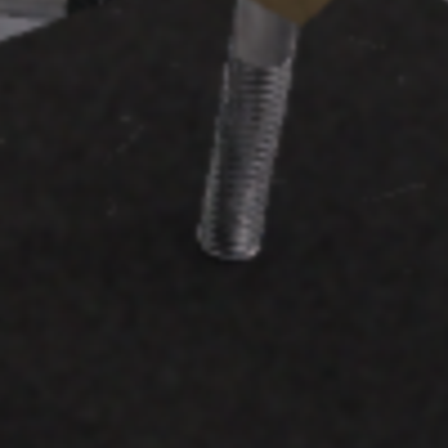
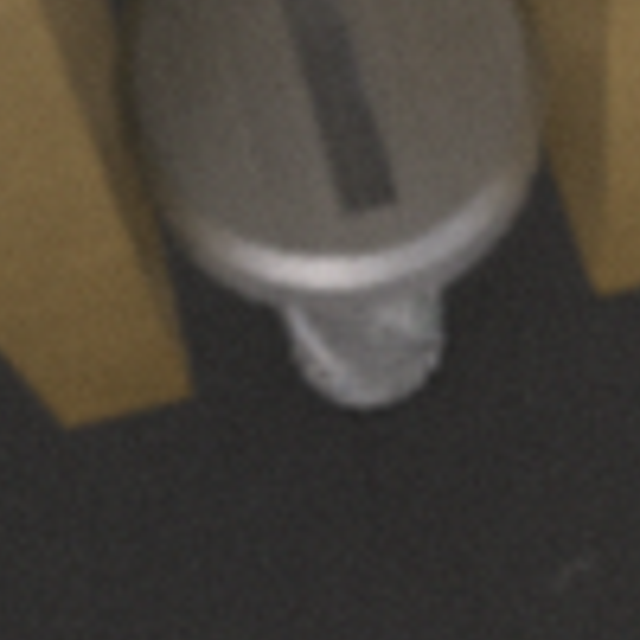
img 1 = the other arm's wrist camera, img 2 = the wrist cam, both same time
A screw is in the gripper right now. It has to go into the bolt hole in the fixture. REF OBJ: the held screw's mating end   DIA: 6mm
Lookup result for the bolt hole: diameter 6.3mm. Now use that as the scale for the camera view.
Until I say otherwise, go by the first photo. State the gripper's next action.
It's lined up and straight, so slide it straight in.
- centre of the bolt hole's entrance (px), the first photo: [228, 244]
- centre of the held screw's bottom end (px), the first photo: [228, 243]
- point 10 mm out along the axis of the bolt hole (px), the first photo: [242, 159]
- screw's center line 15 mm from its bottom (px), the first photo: [250, 114]
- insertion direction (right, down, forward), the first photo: [-0.04, 0.77, 0.63]
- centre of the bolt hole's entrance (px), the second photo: [368, 336]
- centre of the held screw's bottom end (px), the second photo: [367, 335]
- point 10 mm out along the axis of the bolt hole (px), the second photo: [362, 290]
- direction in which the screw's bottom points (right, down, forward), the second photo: [-0.11, 0.19, 0.98]
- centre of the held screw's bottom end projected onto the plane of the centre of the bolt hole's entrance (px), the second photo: [367, 335]
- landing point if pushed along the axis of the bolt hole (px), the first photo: [228, 244]
